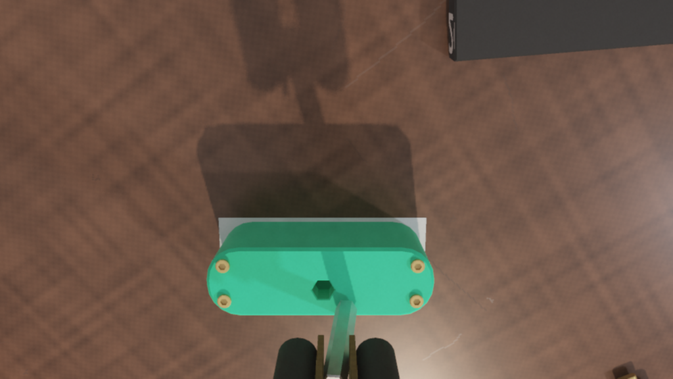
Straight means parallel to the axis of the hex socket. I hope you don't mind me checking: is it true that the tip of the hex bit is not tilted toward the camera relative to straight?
No

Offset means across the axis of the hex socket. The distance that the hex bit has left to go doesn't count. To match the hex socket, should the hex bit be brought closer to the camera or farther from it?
Closer

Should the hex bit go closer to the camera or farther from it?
Closer

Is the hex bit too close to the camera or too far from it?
Too far

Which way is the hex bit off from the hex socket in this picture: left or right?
right

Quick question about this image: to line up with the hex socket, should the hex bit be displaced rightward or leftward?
It should be displaced leftward.

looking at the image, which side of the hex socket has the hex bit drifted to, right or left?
right

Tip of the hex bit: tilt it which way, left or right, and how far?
6° to the left

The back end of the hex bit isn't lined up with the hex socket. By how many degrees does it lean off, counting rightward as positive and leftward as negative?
-6°
